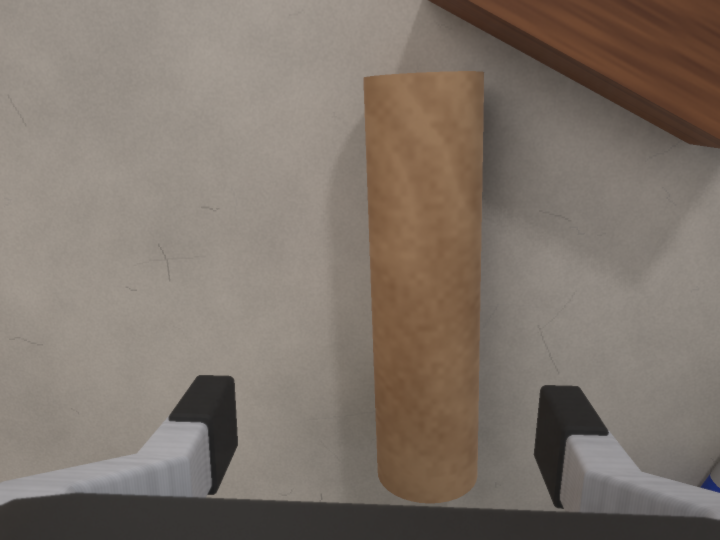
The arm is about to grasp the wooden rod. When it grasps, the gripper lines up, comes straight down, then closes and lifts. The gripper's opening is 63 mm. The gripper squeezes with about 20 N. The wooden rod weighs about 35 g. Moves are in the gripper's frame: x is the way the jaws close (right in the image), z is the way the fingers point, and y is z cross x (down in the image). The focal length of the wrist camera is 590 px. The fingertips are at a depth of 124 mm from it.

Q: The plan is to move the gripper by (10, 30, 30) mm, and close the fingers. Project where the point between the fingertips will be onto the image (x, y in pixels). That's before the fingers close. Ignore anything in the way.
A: (421, 459)

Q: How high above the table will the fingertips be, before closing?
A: 13 mm

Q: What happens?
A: It's held firmly, and lifts cleanly.

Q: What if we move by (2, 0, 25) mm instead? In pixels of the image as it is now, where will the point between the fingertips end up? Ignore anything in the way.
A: (393, 365)
